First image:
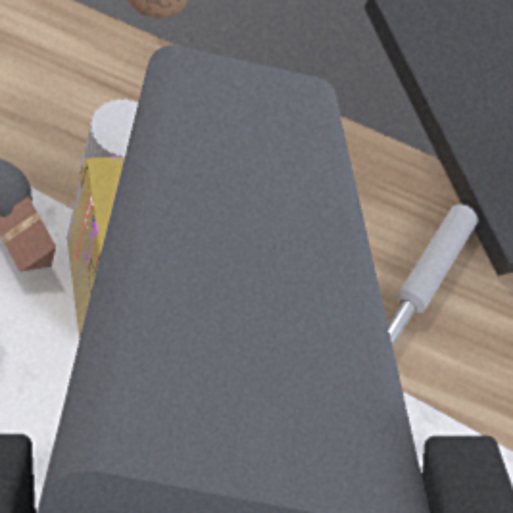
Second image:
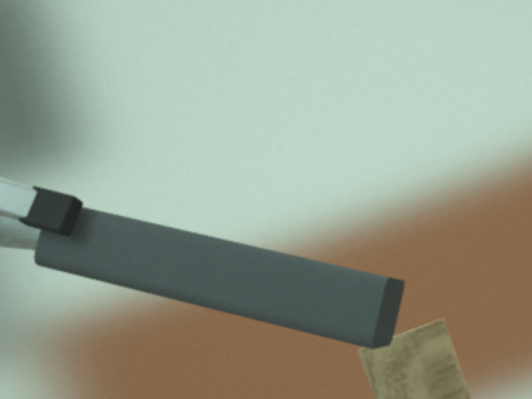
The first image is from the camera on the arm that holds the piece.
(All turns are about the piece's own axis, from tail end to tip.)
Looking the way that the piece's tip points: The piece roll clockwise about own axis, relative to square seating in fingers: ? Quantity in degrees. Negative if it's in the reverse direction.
13

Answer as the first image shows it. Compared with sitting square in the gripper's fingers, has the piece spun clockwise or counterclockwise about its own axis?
clockwise

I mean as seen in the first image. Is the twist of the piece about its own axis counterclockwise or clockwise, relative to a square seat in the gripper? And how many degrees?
clockwise, 13 degrees

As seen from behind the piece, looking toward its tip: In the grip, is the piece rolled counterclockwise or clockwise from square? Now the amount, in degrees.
clockwise, 13 degrees
